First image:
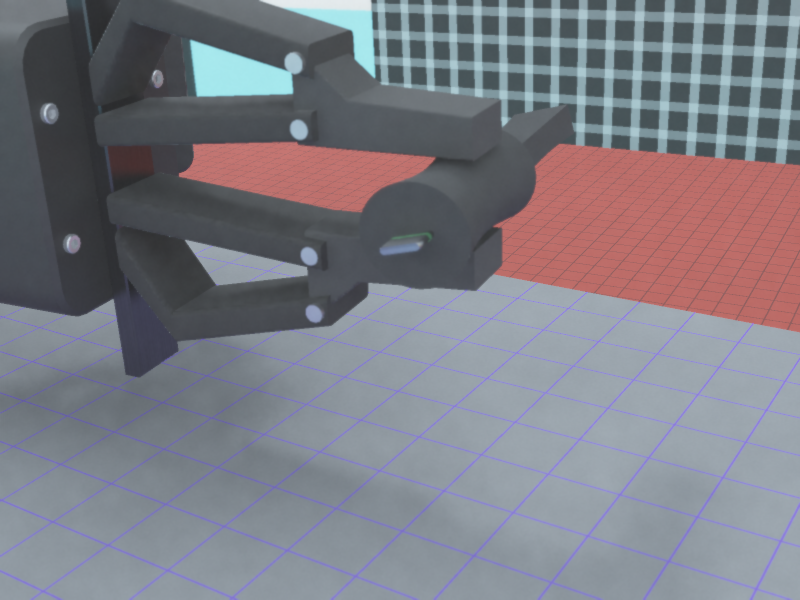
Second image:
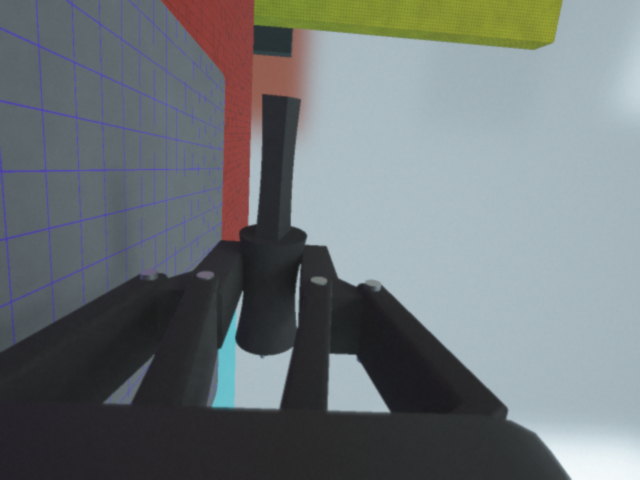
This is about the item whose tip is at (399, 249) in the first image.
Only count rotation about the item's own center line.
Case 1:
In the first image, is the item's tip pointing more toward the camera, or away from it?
toward
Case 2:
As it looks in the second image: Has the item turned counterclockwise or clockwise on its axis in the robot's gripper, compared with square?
clockwise
